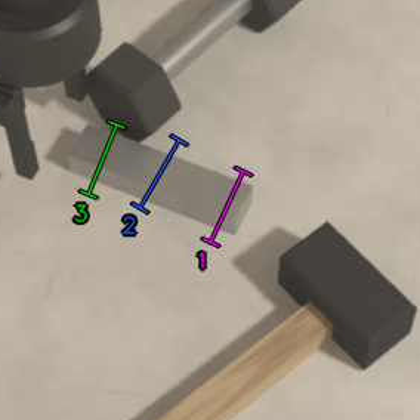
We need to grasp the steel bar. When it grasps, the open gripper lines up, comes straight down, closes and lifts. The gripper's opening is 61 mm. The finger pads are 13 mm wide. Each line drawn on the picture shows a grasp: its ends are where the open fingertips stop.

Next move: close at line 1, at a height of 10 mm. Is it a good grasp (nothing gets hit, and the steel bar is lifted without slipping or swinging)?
No
